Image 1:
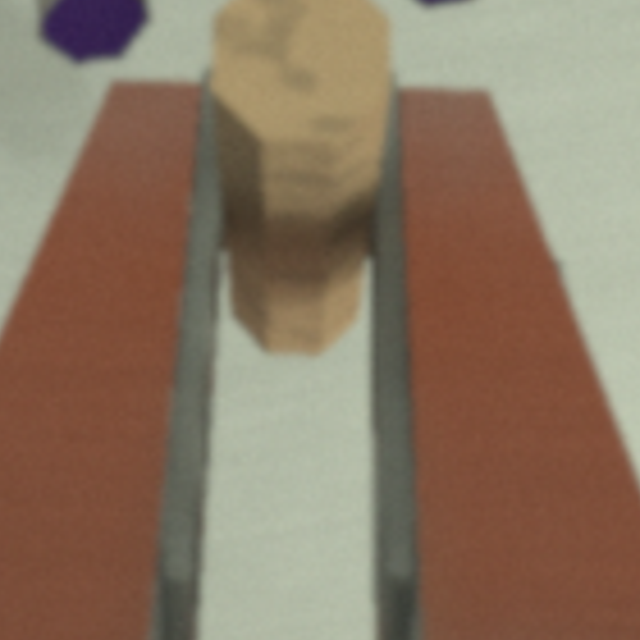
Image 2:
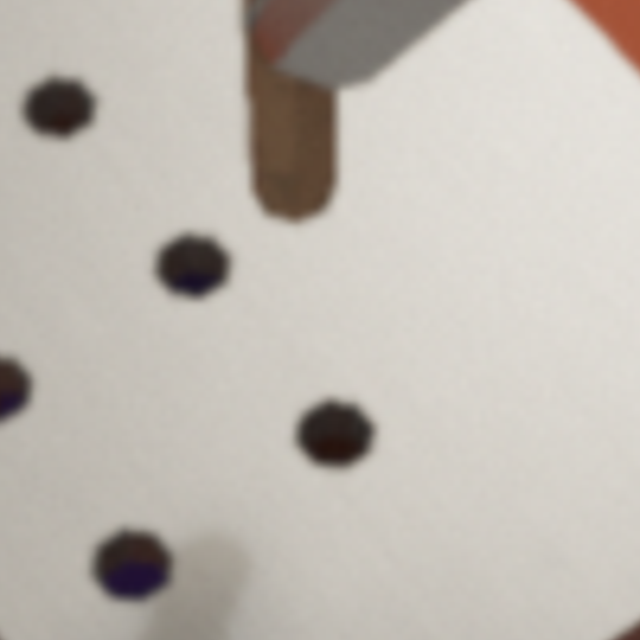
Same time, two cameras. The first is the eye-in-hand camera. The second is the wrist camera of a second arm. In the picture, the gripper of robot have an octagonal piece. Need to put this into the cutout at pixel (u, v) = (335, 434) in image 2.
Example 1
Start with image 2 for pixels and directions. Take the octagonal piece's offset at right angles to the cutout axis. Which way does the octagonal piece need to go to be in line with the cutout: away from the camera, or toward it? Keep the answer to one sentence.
It needs to go toward the camera.
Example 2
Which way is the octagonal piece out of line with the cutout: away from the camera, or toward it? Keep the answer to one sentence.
It is out of line away from the camera.
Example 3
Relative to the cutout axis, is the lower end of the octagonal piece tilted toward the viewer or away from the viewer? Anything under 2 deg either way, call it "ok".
ok
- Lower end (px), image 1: (294, 291)
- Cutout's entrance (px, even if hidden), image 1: (146, 356)
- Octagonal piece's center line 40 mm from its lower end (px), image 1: (299, 105)
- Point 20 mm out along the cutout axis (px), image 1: (130, 294)
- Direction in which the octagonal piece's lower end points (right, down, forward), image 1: [0.01, 0.31, 0.95]
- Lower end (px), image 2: (294, 188)
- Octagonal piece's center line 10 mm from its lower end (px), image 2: (292, 105)
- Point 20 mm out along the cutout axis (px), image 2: (336, 304)
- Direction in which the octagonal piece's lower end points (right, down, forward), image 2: [0.00, 0.34, 0.94]
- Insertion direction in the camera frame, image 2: [0.00, 0.34, 0.94]
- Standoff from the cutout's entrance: 24 mm
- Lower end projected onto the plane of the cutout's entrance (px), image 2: (297, 355)
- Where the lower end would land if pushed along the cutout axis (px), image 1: (293, 366)
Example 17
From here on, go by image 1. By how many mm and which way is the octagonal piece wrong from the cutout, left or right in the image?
9 mm right
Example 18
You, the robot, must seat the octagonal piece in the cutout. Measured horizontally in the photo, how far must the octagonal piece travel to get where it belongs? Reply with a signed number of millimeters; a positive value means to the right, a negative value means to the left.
-9 mm
